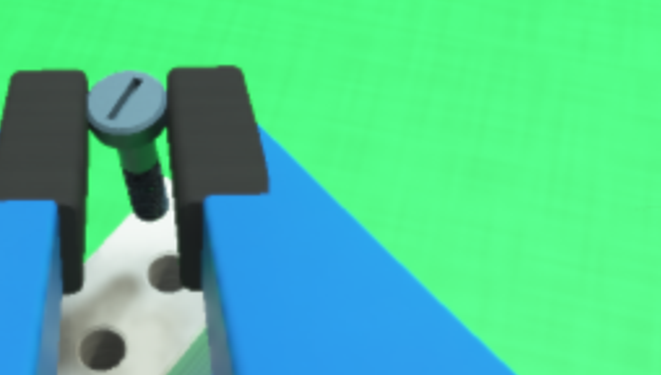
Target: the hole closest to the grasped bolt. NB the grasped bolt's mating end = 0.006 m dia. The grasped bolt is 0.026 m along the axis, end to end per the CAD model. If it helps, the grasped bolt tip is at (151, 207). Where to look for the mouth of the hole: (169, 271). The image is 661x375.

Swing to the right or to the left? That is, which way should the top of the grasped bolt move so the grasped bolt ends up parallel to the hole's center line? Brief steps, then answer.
Bottom at (151, 207)
20 mm back along its center line: (131, 127)
If it were straight, that would be at (141, 123)
The difference has a component of 10.6 px to the left
At about 7.11 px/mm, that's 10.6 / 7.11 = 1.5 mm
Its top leans asin(1.5 / 20) = 4° that way, so its bottom points to the right
So: right
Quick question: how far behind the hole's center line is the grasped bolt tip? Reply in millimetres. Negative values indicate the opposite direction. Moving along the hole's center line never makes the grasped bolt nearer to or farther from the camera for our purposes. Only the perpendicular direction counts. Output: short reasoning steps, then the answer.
Bottom at (151, 207), hole at (169, 271)
Gap along the axis ≈ 14.5 mm
Pushed straight in, it lands at (156, 259)
Its miss has a component of 13.5 px away from the viewer
Scale that way ≈ 5.1 px/mm
Offset = 13.5 / 5.1 = 2.6 mm
So: 2.6
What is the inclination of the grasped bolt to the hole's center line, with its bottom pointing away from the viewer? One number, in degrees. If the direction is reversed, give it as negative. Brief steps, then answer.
If it were straight, the grasped bolt would be seen about 37° from end-on
It's seen about 35° from end-on
Its top leans 37 - 35 = 2° toward the viewer, so its bottom points away from the viewer
So: 2
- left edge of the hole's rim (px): (146, 274)
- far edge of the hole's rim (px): (167, 253)
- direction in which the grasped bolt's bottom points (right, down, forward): [0.13, 0.59, 0.80]
